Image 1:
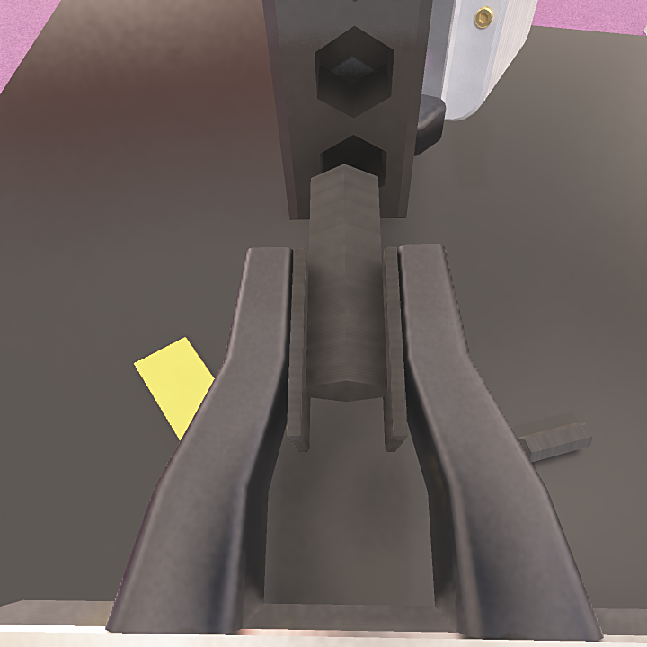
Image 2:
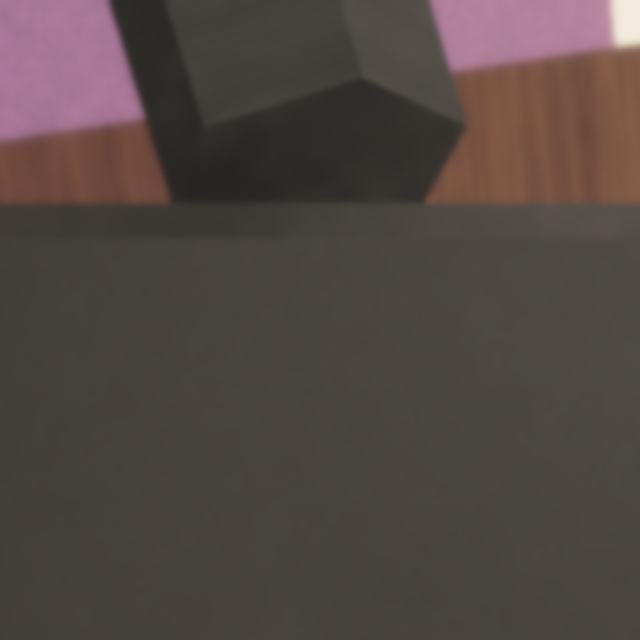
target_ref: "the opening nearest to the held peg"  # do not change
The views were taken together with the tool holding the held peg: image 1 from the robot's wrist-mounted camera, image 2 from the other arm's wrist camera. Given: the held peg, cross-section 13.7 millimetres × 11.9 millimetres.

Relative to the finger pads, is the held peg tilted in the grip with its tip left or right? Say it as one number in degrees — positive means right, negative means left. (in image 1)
0
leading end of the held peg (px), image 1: (344, 189)
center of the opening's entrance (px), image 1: (353, 169)

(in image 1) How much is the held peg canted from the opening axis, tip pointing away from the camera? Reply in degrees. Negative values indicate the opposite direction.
-16

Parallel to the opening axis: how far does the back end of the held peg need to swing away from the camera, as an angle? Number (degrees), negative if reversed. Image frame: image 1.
-16
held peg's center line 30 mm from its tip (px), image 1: (346, 344)
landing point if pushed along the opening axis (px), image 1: (344, 170)
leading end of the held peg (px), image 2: (321, 172)

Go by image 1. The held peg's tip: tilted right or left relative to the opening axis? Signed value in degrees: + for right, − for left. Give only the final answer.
0

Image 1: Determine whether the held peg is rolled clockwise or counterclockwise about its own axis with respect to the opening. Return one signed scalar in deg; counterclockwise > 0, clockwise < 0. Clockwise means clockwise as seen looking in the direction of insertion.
0
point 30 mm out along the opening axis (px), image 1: (356, 284)
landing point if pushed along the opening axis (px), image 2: (324, 319)
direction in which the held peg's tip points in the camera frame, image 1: [0.01, -0.93, 0.38]
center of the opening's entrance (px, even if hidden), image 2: (315, 303)
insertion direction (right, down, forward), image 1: [0.02, -0.78, 0.62]

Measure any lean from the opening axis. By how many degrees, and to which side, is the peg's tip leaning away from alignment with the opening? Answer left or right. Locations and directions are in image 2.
16 degrees, right

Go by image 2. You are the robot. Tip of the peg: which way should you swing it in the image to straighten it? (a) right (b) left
b

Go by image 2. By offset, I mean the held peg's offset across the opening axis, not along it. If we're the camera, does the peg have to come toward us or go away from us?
toward us

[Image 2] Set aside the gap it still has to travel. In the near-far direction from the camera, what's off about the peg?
It's too far from the camera.
